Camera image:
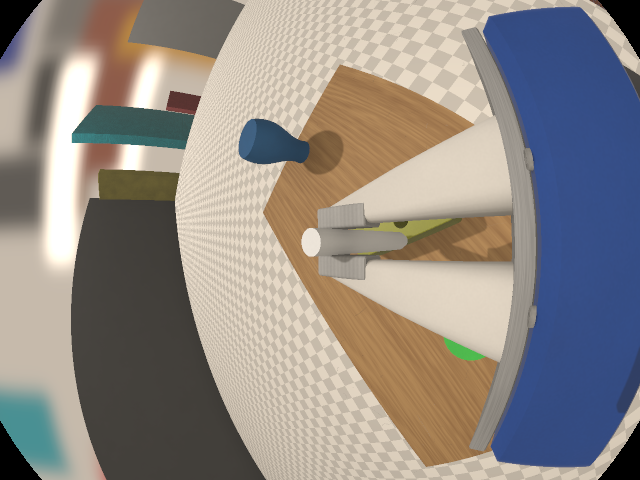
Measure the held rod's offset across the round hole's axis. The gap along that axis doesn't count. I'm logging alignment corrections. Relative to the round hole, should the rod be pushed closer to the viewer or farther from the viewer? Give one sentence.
It should be pushed farther from the viewer.
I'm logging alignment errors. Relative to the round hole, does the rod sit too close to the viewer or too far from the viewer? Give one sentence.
It sits too close to the viewer.
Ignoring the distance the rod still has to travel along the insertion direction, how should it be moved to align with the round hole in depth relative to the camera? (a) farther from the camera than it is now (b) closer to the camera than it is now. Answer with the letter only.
a
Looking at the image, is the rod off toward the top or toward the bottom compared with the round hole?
It's off toward the bottom of the image.
